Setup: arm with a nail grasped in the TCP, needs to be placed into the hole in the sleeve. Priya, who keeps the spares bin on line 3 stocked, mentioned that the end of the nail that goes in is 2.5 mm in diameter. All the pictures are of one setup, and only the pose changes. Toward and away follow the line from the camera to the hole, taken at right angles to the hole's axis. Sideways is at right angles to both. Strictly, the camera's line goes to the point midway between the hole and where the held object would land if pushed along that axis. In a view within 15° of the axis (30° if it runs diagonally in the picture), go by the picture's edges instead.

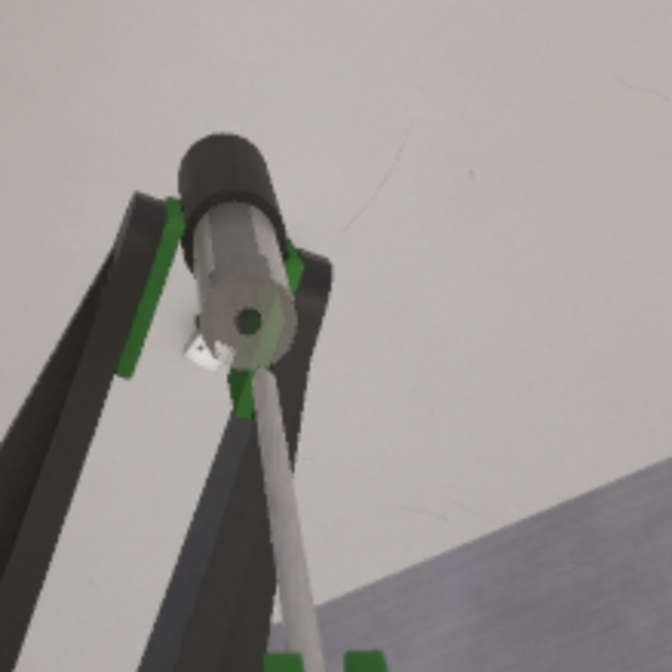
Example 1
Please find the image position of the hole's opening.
[248, 321]

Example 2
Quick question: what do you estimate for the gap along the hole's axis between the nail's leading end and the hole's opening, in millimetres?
2.3 mm

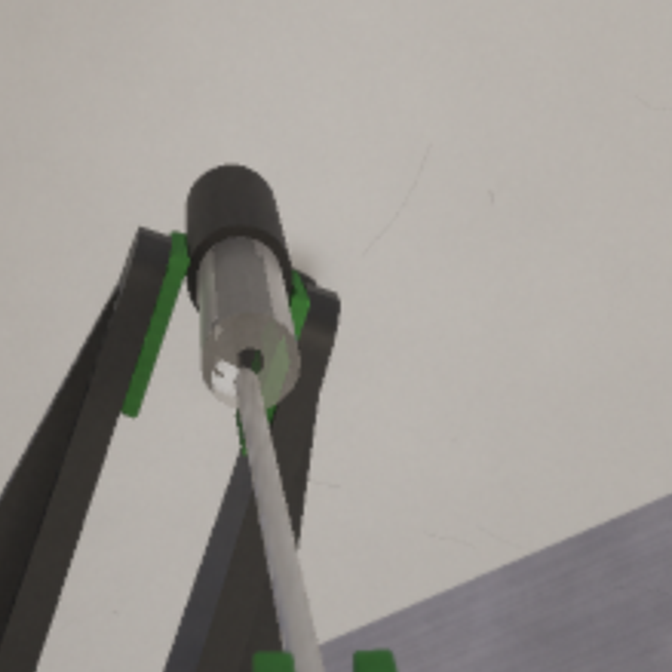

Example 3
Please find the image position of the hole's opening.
[250, 362]

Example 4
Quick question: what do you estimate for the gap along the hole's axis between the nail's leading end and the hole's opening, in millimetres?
0.2 mm

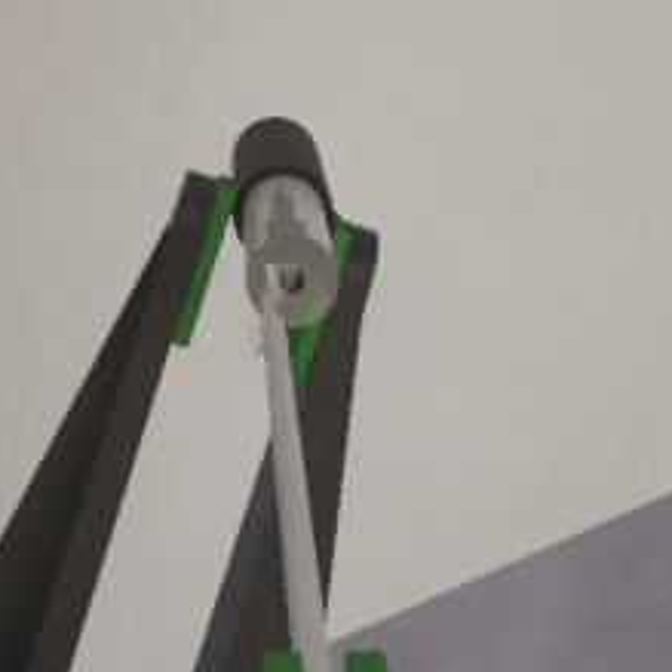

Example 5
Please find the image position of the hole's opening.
[292, 281]

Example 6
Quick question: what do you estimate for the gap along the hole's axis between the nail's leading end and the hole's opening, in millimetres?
10.2 mm

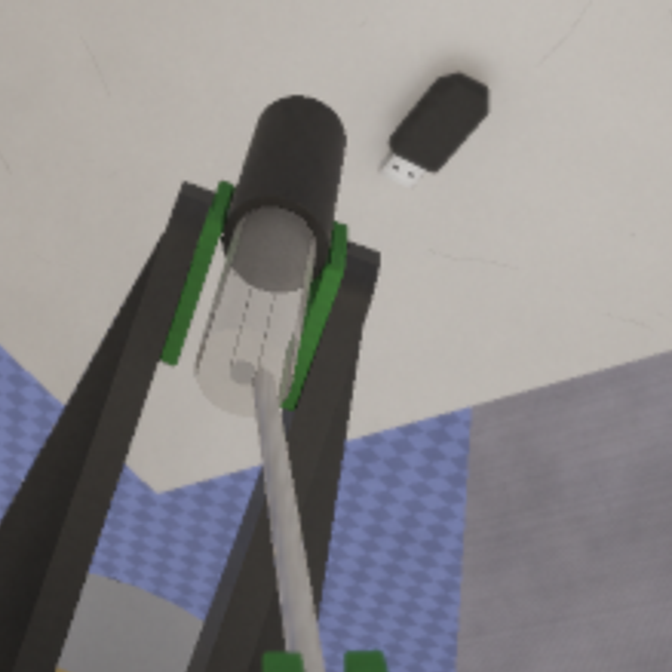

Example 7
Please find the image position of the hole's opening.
[243, 373]

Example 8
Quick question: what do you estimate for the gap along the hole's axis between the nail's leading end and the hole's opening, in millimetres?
0.8 mm

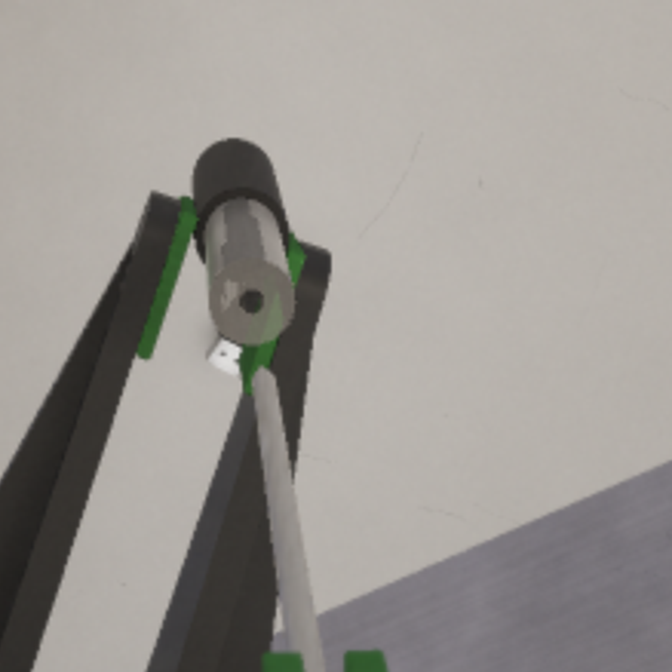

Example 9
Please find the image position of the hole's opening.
[251, 301]

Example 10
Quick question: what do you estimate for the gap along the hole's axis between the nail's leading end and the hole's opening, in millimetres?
21.0 mm

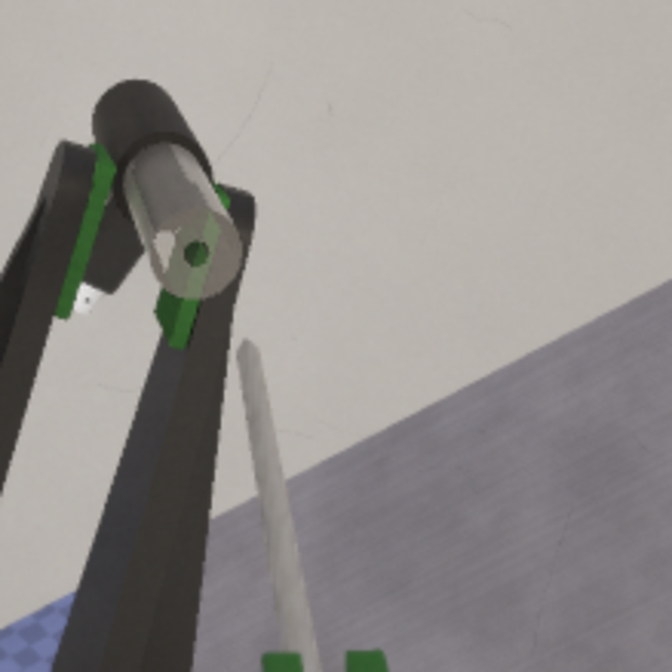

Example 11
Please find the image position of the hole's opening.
[196, 253]

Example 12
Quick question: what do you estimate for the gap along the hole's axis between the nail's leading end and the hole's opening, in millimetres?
10.7 mm

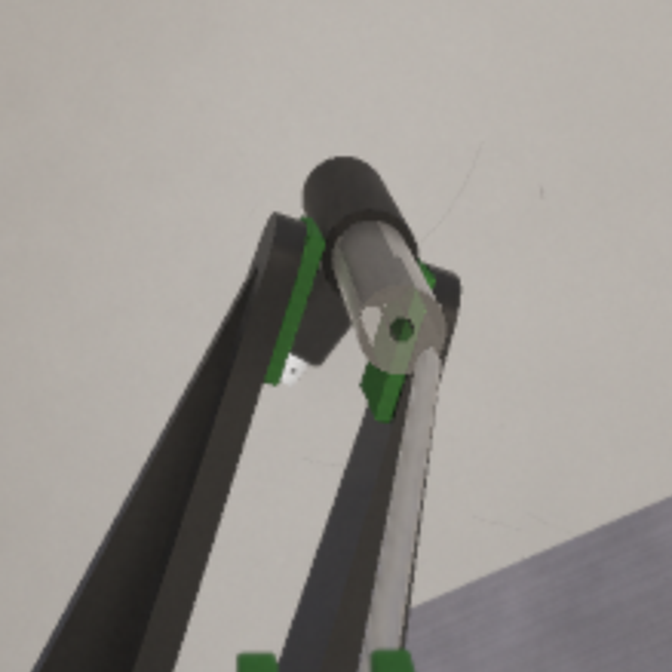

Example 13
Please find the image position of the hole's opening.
[401, 330]

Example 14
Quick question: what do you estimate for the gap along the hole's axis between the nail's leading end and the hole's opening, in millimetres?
18.7 mm

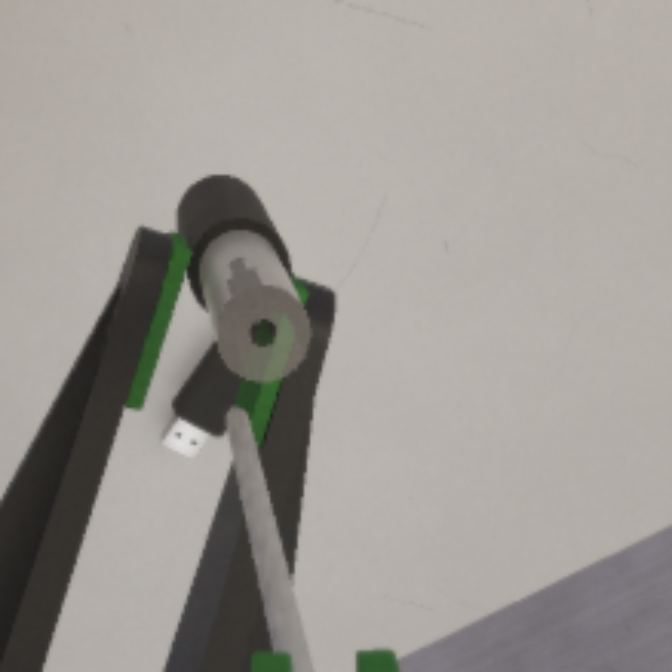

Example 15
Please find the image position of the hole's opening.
[263, 333]

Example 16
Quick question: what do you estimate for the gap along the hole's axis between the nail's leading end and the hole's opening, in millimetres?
5.8 mm
